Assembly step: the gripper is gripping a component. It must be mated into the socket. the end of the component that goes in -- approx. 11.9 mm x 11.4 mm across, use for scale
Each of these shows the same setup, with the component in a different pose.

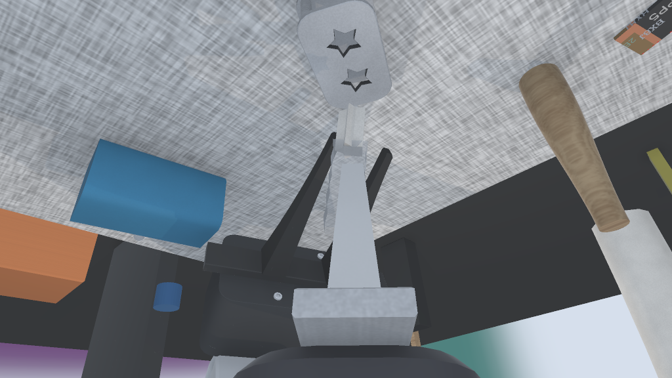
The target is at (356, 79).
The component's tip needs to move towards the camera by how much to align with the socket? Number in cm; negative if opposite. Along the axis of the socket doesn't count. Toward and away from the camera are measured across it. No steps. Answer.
-0.71
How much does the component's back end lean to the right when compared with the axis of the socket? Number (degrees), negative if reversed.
-10
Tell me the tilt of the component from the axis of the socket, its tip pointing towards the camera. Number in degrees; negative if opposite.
3
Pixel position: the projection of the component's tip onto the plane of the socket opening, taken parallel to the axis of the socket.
(347, 68)
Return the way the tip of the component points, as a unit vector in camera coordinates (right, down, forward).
[0.08, -0.87, 0.48]
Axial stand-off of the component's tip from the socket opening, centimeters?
2.78 cm

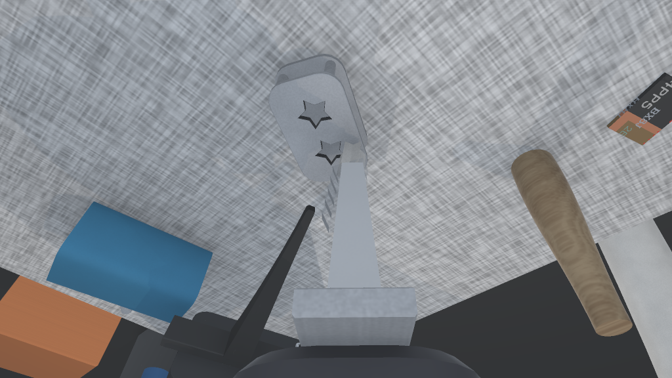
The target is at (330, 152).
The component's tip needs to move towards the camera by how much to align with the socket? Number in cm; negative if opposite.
-0.34
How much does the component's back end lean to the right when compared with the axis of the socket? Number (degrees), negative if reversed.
-4
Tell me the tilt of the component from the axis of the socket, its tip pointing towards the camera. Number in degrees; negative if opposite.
-9
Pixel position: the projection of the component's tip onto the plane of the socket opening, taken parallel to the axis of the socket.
(353, 147)
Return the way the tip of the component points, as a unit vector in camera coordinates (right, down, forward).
[0.09, -0.53, 0.84]
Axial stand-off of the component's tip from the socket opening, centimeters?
0.24 cm

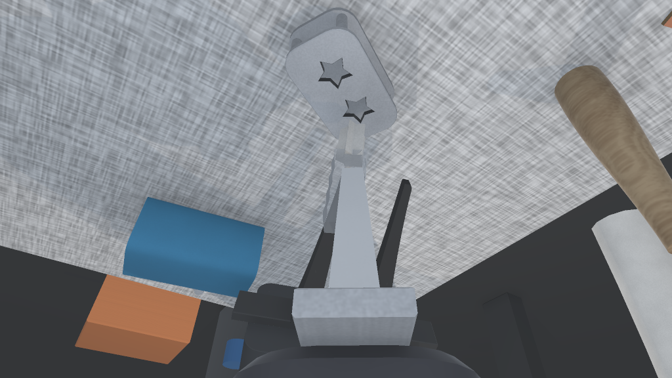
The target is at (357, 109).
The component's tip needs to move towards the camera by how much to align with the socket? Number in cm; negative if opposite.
0.19
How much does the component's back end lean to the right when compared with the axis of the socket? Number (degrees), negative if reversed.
-5
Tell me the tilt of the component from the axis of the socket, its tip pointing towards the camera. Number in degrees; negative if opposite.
-1
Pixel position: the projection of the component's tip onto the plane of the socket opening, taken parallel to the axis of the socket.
(353, 113)
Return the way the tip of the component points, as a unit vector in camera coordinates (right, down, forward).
[0.09, -0.73, 0.68]
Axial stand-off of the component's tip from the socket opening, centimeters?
1.22 cm

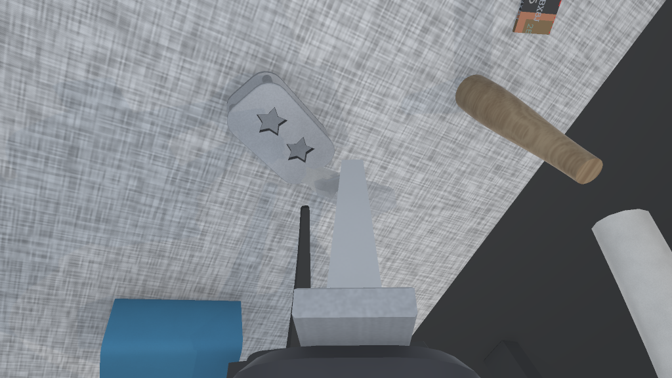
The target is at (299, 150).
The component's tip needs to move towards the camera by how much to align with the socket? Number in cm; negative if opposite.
-0.08
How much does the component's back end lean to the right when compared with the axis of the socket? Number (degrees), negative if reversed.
21
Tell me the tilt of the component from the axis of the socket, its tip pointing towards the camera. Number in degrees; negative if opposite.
-14
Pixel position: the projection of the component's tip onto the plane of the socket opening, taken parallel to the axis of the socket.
(302, 148)
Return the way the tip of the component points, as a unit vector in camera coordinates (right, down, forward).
[-0.51, -0.20, 0.84]
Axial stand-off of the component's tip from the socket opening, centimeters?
2.97 cm
